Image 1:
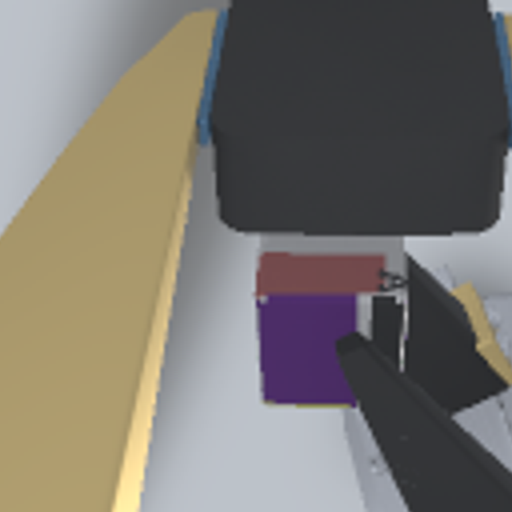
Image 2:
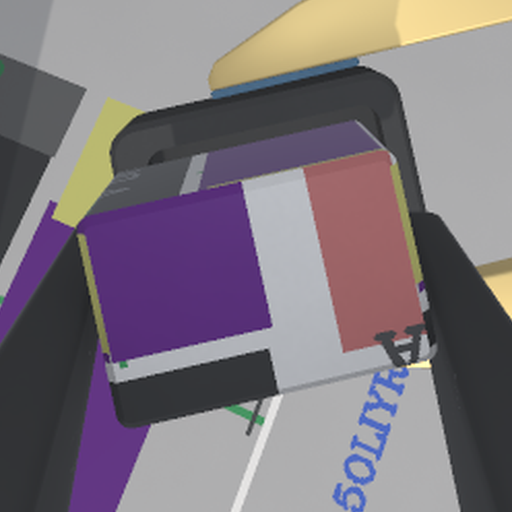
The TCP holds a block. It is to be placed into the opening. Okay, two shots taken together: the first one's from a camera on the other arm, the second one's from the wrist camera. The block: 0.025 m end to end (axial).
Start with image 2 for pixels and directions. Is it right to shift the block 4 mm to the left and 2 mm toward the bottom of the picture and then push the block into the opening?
No. That move goes the wrong way. Move the block 4 mm to the right and 2 mm toward the bottom of the picture. Then guide it straight in.
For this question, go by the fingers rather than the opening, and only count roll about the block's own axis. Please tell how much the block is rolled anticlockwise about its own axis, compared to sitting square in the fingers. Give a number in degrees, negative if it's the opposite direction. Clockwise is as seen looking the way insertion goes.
+11
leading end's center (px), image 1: (332, 222)
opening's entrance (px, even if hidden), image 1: (349, 134)
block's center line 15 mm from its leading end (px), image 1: (332, 292)
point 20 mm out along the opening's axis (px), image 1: (348, 241)
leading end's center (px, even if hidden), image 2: (254, 227)
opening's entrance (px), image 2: (277, 207)
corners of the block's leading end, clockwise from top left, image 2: (119, 178), (356, 126), (389, 277), (152, 330)
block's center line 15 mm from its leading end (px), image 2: (256, 262)
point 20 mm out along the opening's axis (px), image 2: (283, 243)
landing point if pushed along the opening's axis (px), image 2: (253, 196)
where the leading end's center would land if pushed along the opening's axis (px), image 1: (332, 120)
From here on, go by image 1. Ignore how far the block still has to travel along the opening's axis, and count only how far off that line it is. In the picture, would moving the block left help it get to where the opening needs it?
No
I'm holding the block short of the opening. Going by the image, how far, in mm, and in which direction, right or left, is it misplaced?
2 mm, left
